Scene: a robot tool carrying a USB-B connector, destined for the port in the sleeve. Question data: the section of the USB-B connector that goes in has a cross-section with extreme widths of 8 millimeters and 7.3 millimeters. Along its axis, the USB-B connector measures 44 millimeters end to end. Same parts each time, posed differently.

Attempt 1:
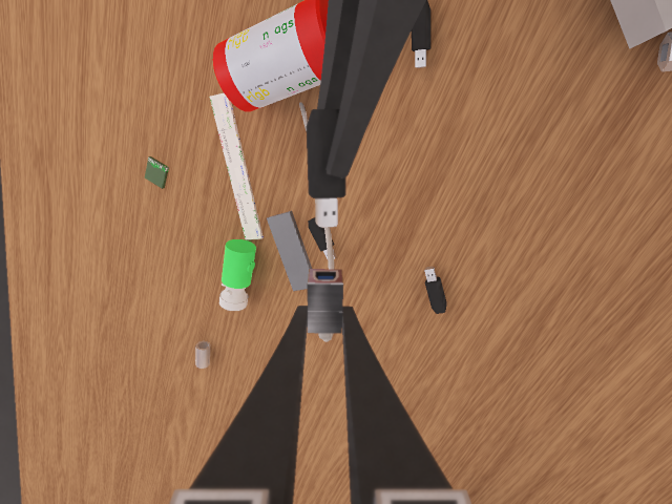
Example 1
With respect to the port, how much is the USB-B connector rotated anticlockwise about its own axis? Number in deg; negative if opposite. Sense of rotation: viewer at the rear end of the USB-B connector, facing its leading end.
15

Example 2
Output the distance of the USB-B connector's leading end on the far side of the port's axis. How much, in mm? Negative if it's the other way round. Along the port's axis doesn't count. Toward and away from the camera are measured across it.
3.6

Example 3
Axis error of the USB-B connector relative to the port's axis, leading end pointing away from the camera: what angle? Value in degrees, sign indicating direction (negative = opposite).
-3

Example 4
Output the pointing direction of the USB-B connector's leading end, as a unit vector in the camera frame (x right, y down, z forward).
[0.01, 0.94, 0.33]

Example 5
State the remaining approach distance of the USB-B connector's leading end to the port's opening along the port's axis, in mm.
21.0 mm

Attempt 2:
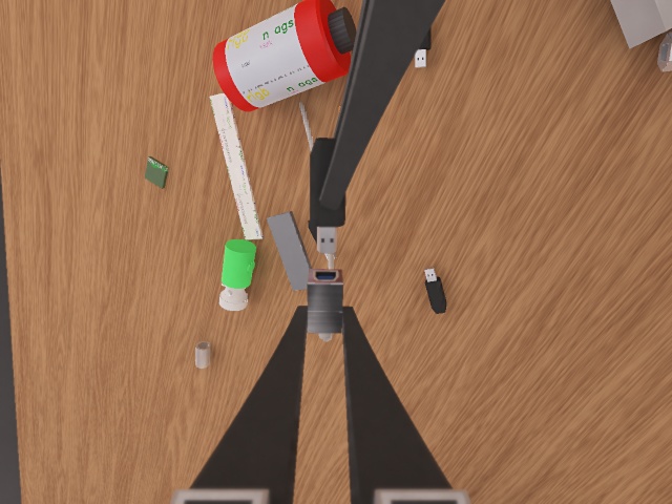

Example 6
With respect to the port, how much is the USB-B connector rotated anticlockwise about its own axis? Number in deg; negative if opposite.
2

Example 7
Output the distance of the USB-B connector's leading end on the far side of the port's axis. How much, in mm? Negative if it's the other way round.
1.7

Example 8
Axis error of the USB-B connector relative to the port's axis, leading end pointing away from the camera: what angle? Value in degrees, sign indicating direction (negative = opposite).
0

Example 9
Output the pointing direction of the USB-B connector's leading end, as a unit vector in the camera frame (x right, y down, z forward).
[-0.03, 0.92, 0.38]

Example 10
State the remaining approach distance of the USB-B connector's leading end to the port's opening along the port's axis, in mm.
10.8 mm

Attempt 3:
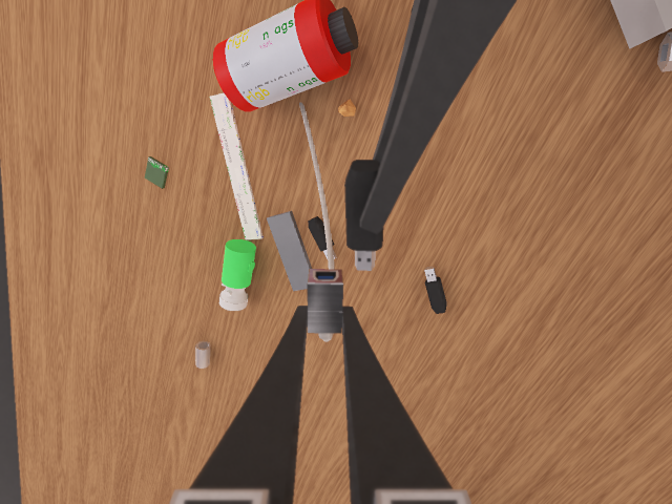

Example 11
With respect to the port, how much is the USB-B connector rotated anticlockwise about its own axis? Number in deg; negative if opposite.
-8

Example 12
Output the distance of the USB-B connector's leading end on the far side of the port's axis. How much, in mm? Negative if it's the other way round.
-2.0

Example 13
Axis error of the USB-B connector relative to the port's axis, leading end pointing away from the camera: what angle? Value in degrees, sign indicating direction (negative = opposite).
17

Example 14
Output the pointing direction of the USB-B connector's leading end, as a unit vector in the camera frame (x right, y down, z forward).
[0.04, 0.77, 0.63]

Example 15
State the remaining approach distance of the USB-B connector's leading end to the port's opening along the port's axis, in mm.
6.5 mm

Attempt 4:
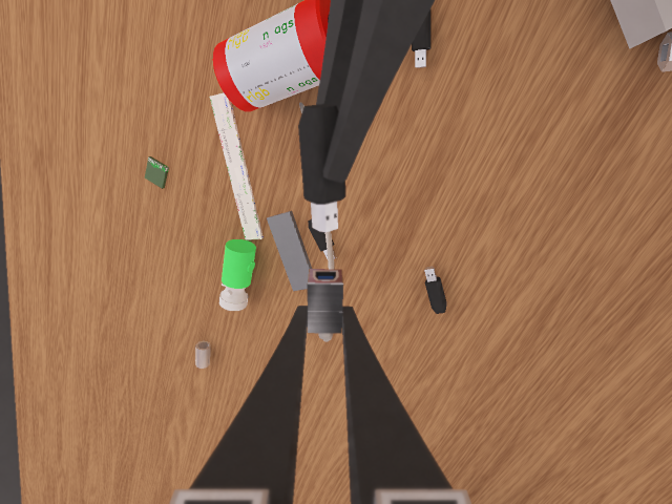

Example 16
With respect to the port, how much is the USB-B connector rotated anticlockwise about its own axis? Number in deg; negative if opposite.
36

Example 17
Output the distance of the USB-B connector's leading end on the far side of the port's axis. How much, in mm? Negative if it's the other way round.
-5.1

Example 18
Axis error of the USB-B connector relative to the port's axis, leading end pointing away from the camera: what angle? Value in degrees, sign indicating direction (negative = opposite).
4

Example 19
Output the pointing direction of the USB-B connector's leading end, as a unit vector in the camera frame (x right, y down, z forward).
[0.04, 0.89, 0.45]

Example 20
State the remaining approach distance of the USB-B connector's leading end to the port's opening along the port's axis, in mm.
22.7 mm

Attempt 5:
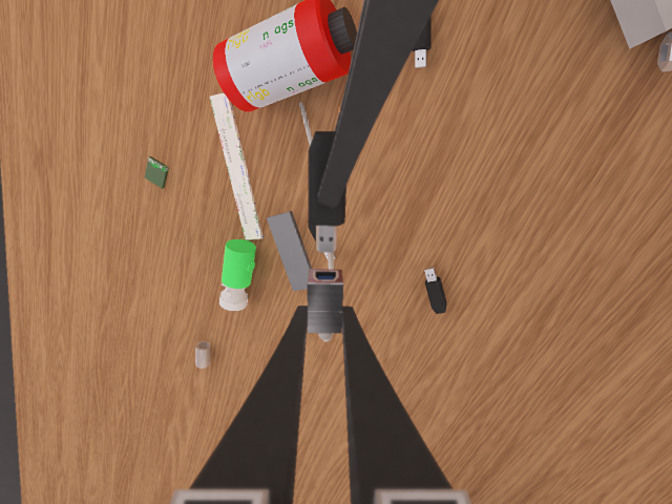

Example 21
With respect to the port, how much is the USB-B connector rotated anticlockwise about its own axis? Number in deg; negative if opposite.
0

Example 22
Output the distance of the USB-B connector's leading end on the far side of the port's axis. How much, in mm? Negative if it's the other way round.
-4.0

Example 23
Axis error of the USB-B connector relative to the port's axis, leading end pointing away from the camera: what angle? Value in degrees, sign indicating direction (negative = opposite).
3

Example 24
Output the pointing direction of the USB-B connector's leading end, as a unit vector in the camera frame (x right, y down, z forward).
[-0.03, 0.90, 0.43]

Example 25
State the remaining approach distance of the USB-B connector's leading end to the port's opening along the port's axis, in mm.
13.8 mm
